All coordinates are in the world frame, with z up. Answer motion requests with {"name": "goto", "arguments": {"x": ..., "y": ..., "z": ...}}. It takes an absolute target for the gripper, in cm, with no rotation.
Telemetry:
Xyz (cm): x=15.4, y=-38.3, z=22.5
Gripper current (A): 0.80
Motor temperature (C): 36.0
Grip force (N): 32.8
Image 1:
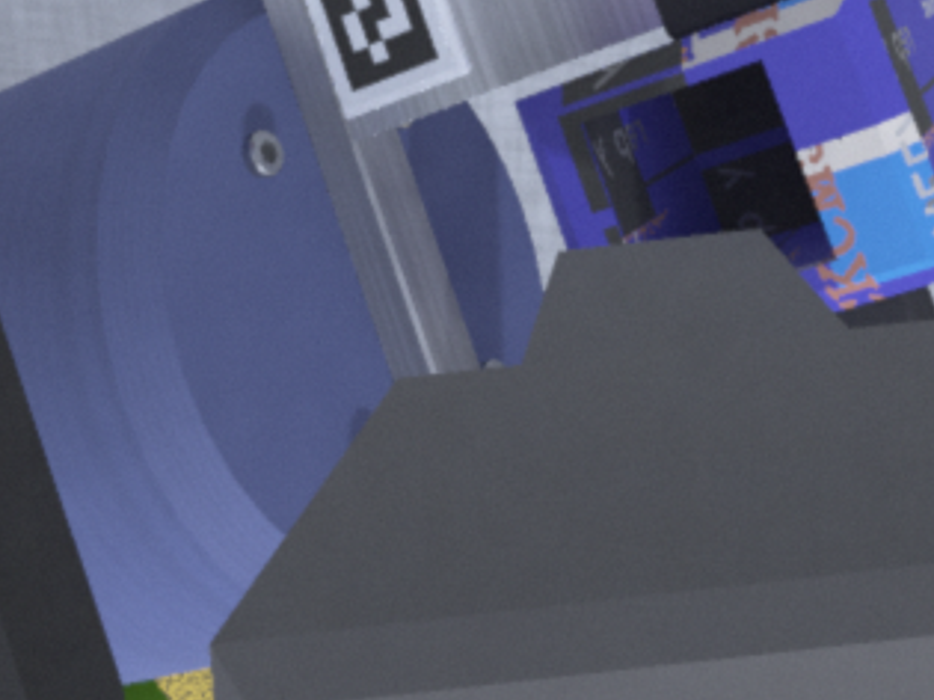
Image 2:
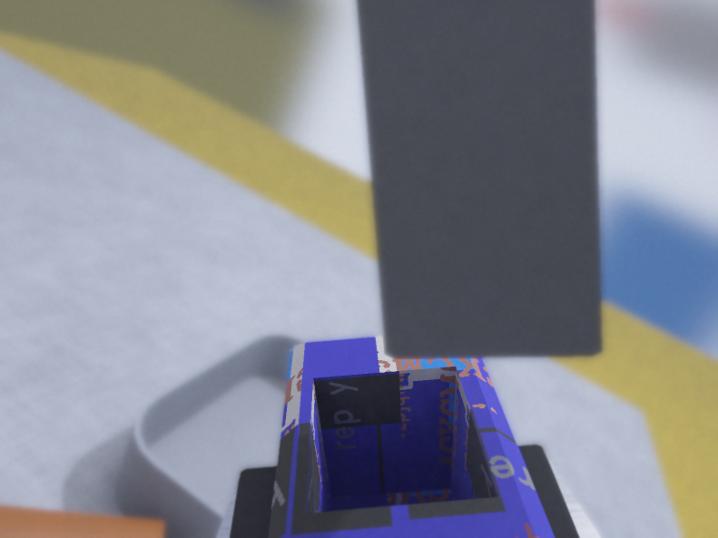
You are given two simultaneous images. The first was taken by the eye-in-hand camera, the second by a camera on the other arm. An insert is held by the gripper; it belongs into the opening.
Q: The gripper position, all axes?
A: x=15.4, y=-38.3, z=22.5
